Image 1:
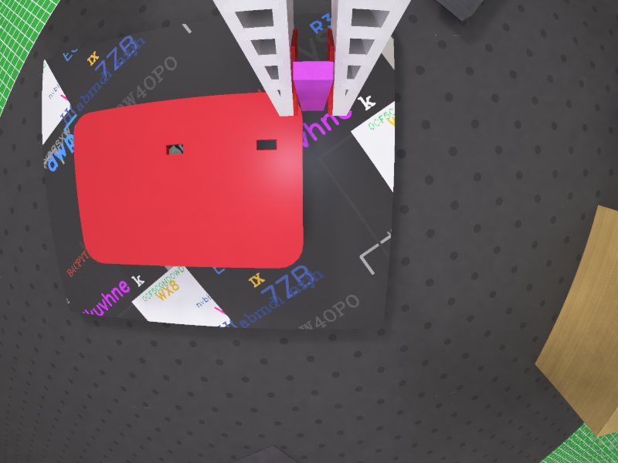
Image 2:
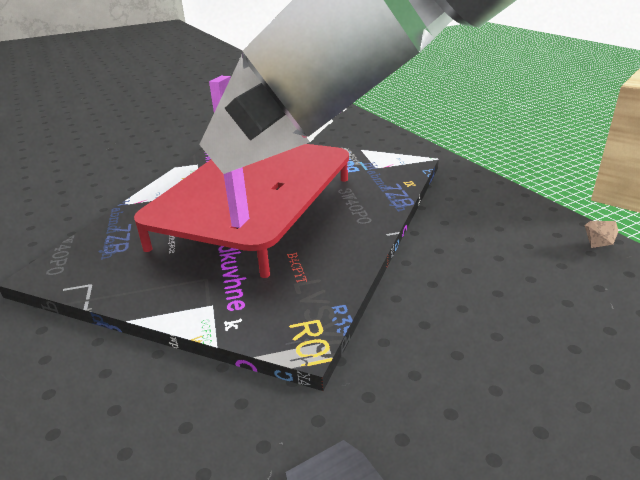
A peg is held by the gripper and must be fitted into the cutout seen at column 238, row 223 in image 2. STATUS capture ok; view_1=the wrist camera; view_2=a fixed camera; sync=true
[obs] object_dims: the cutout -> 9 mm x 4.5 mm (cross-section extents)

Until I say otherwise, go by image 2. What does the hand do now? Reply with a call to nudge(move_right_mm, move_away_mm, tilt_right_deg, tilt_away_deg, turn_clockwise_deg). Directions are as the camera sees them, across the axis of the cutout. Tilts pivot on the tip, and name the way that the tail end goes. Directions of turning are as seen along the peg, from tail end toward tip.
nudge(-1.3, 26.3, 0, 0, 0)
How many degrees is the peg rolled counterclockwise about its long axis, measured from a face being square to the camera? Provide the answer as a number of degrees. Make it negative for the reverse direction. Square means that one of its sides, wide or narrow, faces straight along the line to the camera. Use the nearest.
-34
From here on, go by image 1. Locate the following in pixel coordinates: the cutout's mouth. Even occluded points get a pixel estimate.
(266, 144)
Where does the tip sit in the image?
(312, 105)
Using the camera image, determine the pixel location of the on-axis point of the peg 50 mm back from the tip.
(313, 82)
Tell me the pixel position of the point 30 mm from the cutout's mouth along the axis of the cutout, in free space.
(255, 144)
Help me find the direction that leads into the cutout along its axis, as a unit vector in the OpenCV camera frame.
[0.01, -0.25, 0.97]
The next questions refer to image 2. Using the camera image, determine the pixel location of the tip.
(240, 222)
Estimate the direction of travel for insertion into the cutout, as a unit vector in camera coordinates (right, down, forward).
[0.04, 0.85, 0.53]
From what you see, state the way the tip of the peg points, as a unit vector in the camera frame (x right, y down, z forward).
[0.04, 0.84, 0.54]
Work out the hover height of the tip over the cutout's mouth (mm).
15.3 mm
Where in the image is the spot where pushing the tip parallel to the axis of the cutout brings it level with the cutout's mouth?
(244, 250)
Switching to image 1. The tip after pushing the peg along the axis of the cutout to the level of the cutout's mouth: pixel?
(312, 109)
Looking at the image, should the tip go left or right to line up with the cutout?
left
